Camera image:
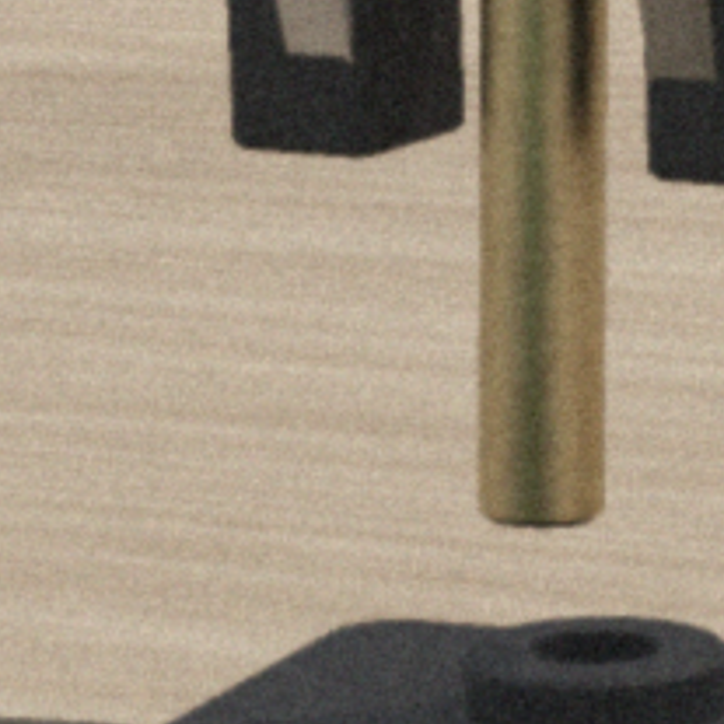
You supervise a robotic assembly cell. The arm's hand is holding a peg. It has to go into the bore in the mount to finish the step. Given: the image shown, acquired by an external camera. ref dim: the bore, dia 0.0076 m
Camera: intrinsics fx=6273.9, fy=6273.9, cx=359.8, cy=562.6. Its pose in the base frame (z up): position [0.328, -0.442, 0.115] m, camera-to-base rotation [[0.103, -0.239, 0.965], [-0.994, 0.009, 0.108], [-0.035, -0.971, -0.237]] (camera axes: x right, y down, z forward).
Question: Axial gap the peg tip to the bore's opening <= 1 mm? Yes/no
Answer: No
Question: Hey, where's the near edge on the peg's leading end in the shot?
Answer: [541, 529]
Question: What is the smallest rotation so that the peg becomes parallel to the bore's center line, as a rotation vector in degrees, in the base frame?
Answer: [-2, -2, 0]
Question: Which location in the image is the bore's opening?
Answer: [595, 647]
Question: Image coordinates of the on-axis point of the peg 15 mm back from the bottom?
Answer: [542, 255]
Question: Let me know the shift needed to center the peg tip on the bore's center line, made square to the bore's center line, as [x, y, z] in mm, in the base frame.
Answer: [-0.5, -2.9, 0.0]
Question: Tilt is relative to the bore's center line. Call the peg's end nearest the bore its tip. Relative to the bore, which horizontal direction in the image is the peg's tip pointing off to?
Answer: Left
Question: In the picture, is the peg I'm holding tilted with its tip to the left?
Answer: Yes
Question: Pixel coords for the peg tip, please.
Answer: [541, 518]
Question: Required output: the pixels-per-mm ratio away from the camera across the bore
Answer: 4.4
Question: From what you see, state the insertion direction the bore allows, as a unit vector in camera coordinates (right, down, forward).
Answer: [0.03, 0.97, 0.24]
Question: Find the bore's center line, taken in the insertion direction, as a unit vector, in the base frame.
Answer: [0.00, 0.00, -1.00]
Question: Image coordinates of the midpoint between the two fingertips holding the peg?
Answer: [554, 153]
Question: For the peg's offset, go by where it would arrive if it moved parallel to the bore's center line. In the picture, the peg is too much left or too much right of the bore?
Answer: Too much left
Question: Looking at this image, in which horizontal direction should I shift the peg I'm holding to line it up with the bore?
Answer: To the right.
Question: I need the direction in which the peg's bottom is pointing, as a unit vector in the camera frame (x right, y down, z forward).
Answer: [0.00, 0.98, 0.21]
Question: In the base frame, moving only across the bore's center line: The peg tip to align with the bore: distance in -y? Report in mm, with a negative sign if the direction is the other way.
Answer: 2.9
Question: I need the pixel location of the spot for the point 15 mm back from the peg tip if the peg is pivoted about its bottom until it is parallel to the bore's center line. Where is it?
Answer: [533, 256]
